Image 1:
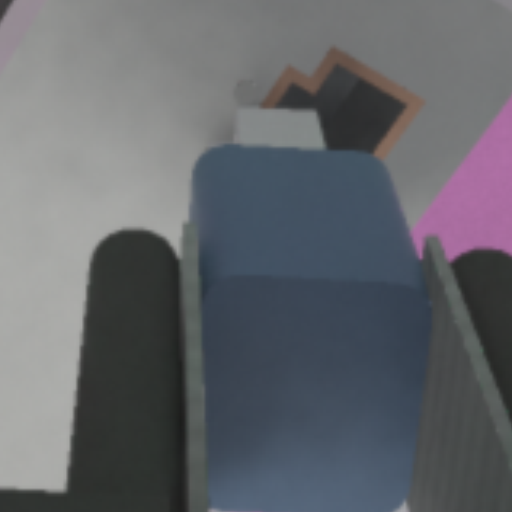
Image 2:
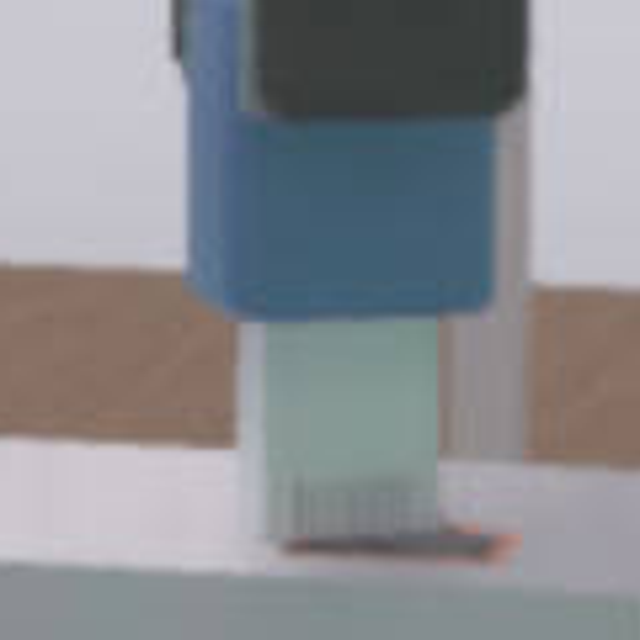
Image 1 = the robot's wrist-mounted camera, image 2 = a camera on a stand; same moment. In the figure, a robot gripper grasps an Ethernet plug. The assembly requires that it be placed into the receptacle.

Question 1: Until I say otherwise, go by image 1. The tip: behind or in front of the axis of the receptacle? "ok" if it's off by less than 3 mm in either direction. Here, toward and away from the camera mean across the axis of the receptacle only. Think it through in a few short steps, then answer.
Image 1: tip at (270, 171), receptacle at (331, 141)
Image 2: tip at (337, 528), receptacle at (403, 544)
Let g be the gap along the axis, d the offset away from image 1's camera, and s the offset to the right in image 1
s ≈ -5.5 mm
In image 1 it looks 1.2 mm out along the axis: 0.4 g + 0.91 d + 0.05 s = 1.2
In image 2 it looks 1.0 mm out along the axis: 0.98 g - 0.12 d - 0.19 s = 1.0
Solving: g = 0.1 mm, d = 1.6 mm
Final answer: ok
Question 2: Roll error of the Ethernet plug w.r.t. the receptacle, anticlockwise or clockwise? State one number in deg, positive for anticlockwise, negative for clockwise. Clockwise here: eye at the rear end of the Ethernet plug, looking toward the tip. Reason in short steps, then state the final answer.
Across its tip, its midline runs from (218, 168) to (322, 174)
Matched to the receptacle, that would run from (226, 146) to (313, 196)
So it's rolled about 28° anticlockwise
Final answer: 28
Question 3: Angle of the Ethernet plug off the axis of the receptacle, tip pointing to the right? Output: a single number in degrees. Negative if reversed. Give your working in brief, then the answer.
Tip at (270, 171)
30 mm back along its center line: (300, 359)
If it were straight, that would be at (300, 359)
The difference has a component of 0.0 px to the left
At about 15.34 px/mm, that's 0.0 / 15.34 = 0.0 mm
Its rear end leans asin(0.0 / 30) = 0° that way
Final answer: 0
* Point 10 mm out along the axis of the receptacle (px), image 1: (345, 191)
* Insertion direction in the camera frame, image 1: [0.02, -0.33, 0.94]
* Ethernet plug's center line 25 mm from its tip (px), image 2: (340, 148)
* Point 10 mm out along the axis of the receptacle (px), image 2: (405, 391)
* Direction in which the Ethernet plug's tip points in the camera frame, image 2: [-0.02, 0.99, 0.16]
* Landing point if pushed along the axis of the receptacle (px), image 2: (337, 530)
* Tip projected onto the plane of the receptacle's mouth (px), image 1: (270, 170)
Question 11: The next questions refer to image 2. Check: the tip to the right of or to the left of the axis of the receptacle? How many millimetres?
Left, 4.2 mm
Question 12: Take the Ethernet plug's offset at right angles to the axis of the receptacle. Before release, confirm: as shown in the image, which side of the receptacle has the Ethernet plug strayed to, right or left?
Left
